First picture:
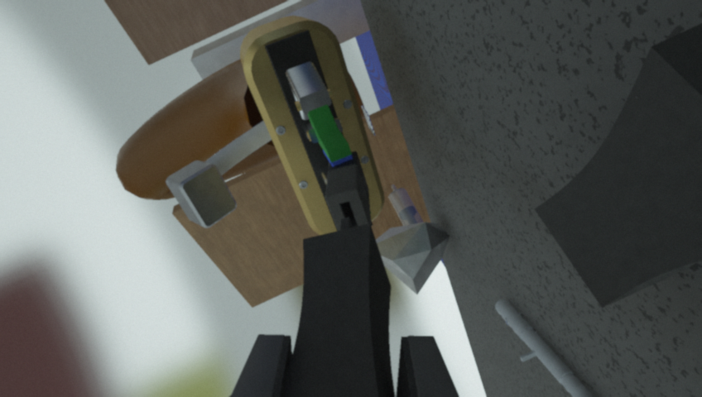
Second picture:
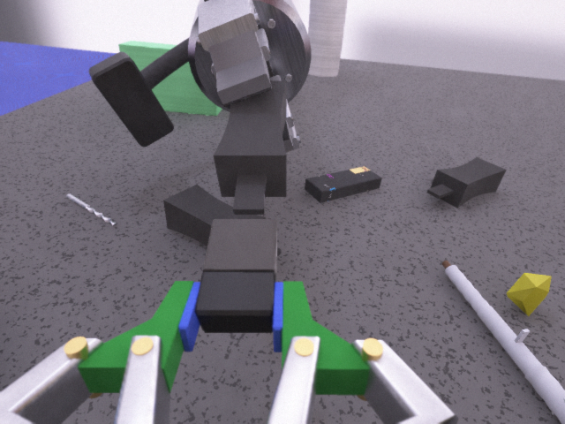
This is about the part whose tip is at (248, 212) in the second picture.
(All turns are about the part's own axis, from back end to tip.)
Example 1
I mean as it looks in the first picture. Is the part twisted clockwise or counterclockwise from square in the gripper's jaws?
counterclockwise
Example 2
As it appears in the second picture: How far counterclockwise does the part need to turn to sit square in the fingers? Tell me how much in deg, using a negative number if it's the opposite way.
+17
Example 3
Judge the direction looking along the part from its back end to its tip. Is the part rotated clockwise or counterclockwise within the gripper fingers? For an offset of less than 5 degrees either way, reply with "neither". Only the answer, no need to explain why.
counterclockwise
